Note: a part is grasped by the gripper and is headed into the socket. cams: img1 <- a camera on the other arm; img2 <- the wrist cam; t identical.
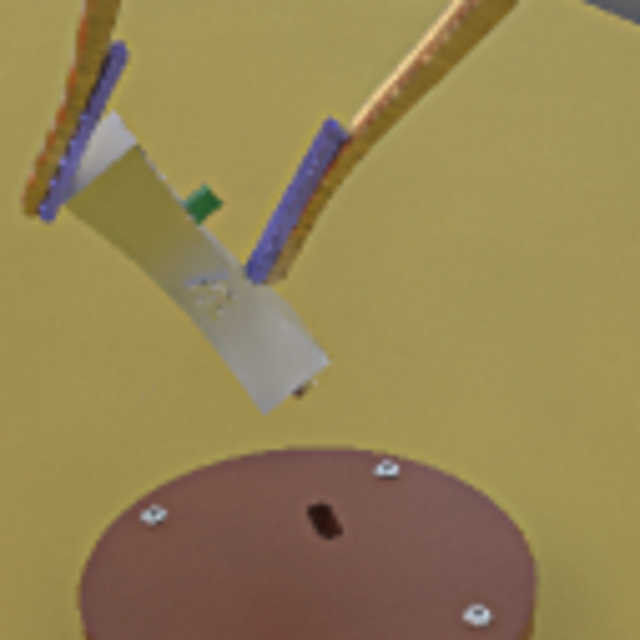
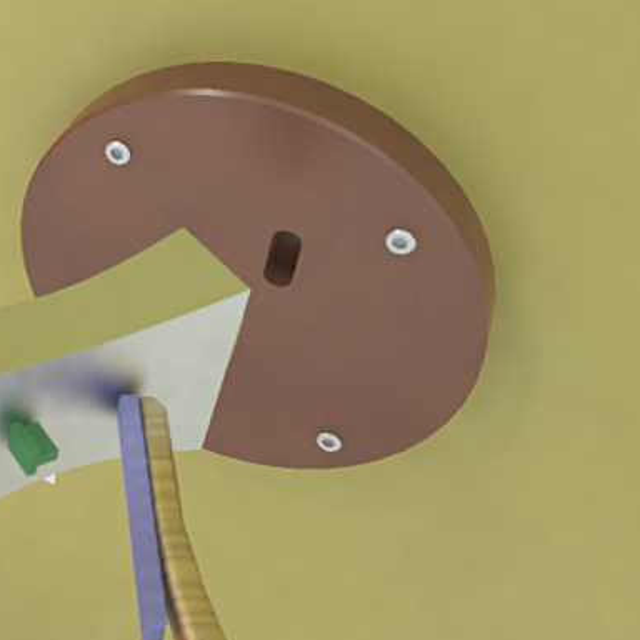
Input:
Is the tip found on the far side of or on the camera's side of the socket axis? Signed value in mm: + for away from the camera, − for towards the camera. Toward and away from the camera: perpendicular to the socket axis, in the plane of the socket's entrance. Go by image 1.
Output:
6.0

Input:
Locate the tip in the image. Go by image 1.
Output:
(299, 380)

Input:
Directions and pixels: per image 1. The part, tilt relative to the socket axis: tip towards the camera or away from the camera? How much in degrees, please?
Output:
3° away

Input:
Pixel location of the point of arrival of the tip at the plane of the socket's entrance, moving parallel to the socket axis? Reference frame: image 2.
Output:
(278, 224)

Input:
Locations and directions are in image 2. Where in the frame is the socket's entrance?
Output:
(282, 259)

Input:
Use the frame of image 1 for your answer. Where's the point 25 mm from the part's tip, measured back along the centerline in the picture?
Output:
(211, 284)

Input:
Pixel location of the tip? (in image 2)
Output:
(227, 329)

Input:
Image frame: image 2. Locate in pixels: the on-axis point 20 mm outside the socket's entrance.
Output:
(246, 336)

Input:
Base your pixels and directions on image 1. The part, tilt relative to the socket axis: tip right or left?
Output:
Right

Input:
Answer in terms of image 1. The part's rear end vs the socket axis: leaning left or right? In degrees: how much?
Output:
35° left

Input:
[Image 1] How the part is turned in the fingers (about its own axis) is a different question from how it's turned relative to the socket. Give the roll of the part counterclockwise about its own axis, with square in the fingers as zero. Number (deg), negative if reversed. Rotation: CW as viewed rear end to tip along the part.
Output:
-12

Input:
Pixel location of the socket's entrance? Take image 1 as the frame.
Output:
(324, 521)

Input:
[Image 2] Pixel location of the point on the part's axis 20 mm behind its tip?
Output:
(112, 366)

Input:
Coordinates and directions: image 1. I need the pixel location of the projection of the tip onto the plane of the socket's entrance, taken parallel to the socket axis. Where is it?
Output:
(304, 503)

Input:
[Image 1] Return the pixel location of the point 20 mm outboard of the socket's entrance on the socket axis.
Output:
(321, 430)
